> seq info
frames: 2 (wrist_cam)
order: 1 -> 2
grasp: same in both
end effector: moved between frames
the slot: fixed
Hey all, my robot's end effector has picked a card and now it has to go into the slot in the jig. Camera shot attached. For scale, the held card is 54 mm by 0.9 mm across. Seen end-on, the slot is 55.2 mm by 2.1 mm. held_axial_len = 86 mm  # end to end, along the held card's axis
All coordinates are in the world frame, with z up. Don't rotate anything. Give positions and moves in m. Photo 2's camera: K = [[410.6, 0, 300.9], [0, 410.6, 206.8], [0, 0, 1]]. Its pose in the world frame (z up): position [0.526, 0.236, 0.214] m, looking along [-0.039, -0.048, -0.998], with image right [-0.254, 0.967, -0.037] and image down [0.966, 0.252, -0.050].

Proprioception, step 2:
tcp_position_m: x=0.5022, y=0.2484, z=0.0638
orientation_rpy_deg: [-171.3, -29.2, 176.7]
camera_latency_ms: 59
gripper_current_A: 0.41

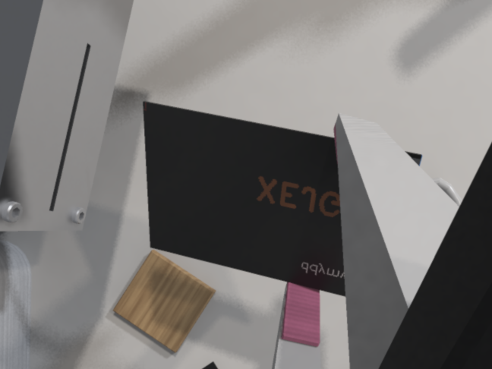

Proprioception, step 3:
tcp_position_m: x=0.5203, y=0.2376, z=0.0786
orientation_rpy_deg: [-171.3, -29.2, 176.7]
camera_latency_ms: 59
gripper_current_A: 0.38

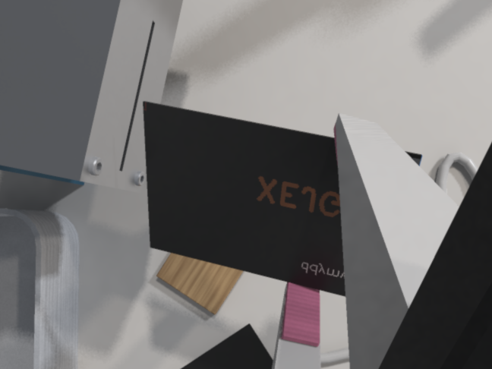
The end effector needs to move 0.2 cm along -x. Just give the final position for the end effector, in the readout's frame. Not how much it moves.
x=0.5183, y=0.2376, z=0.0786

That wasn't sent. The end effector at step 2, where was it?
x=0.5022, y=0.2484, z=0.0638

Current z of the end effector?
0.0786
